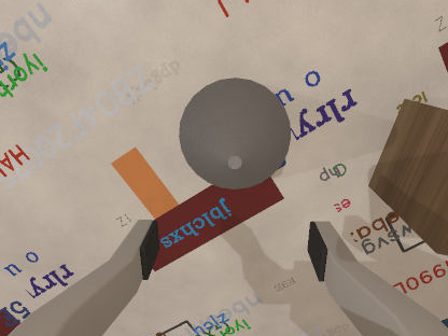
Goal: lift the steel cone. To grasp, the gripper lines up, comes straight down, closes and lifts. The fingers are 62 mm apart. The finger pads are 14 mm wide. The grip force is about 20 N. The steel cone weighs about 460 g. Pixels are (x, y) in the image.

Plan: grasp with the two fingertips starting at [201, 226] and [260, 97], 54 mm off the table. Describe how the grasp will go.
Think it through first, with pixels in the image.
Way in: clear.
Between the pads: nothing. They close 3 mm short of it.
Answer: The fingers miss it, and close on air.
